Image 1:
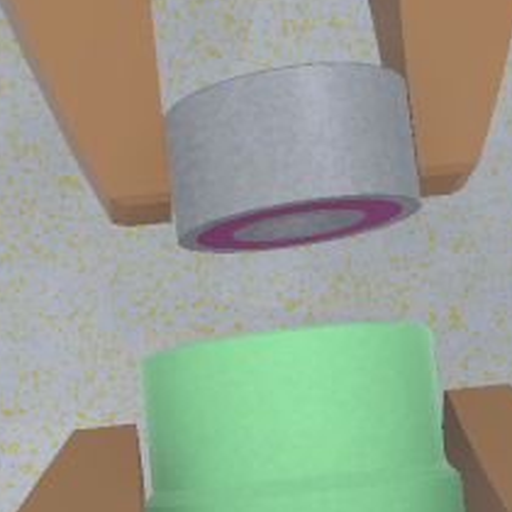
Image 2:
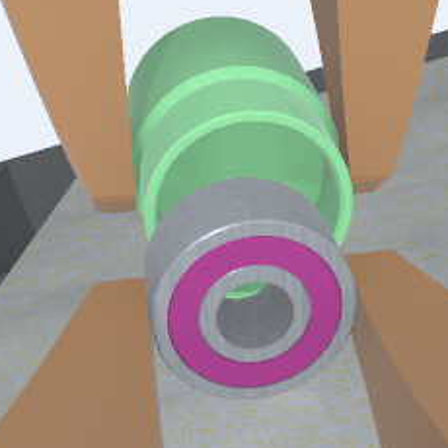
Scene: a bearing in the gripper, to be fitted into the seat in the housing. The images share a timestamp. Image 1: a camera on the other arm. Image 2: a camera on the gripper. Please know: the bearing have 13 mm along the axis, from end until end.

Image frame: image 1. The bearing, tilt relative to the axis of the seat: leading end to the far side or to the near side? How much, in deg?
1° to the far side
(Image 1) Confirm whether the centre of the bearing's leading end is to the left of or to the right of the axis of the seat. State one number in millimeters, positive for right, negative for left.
+3.0
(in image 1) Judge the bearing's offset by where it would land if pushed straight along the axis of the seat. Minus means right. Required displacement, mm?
3.0 mm
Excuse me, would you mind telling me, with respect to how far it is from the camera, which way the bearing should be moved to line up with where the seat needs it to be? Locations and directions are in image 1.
Nearer the camera
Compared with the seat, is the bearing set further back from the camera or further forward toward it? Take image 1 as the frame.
Further back
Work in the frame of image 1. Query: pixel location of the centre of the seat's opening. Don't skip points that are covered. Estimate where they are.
x=283, y=345
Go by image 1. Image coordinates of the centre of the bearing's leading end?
x=298, y=226
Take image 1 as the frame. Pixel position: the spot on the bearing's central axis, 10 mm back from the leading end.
x=286, y=135
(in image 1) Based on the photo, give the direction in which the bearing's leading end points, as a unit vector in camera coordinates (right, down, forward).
[0.13, 0.99, 0.02]
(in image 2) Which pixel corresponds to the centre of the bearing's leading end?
x=239, y=267
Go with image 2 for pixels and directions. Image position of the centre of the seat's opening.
x=249, y=213
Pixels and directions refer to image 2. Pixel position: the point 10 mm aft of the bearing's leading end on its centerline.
x=251, y=302
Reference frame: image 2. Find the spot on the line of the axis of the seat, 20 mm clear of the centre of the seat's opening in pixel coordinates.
x=269, y=279
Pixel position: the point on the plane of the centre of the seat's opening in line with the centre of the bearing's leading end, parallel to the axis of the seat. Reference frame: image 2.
x=228, y=225
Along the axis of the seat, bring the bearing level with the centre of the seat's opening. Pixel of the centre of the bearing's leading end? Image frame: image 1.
x=311, y=343
